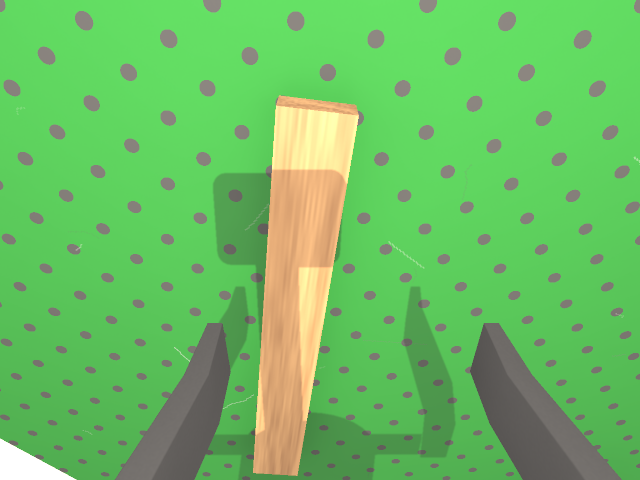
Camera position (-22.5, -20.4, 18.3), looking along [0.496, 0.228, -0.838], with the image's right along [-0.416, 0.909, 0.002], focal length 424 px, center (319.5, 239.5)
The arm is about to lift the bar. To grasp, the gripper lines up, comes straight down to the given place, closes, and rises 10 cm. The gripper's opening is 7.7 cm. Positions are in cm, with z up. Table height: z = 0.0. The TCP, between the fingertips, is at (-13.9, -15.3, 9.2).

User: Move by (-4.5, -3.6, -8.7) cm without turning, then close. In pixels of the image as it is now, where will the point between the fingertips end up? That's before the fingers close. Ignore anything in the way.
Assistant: (308, 89)

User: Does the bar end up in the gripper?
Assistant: Yes.
